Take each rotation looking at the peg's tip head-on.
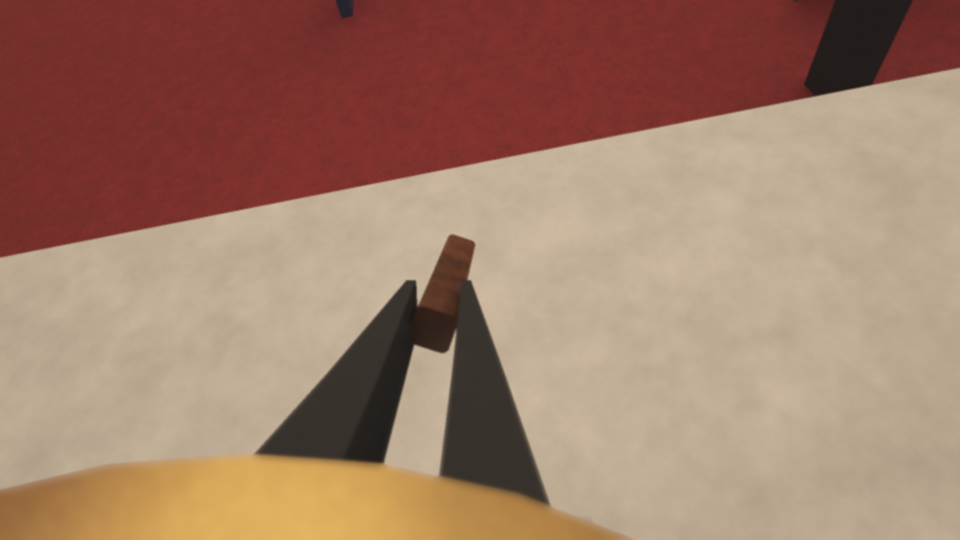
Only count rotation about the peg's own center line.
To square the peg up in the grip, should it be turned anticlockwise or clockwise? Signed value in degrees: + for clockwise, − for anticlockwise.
18
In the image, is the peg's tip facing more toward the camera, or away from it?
away
